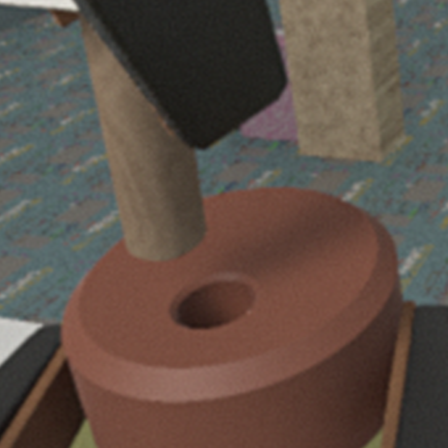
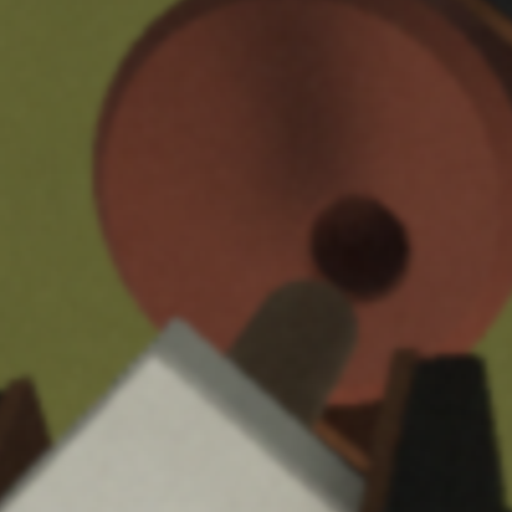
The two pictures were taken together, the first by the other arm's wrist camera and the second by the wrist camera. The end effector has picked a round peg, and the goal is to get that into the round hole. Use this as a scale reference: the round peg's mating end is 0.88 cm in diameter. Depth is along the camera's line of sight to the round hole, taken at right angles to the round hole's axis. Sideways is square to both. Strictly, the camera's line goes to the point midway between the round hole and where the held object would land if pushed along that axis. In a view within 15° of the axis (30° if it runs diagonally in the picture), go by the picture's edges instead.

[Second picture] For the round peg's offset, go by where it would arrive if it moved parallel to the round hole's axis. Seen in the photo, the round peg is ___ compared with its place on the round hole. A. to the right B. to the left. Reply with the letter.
B
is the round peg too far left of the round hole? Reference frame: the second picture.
yes
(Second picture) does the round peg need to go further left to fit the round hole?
no
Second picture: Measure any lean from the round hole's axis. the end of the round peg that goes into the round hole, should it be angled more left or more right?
right
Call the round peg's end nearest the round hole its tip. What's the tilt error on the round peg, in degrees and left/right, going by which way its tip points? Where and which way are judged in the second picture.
7° left
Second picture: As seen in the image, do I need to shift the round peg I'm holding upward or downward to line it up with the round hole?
upward
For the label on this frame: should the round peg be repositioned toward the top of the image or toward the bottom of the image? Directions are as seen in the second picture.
Top
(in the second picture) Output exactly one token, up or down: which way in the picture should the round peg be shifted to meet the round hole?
up
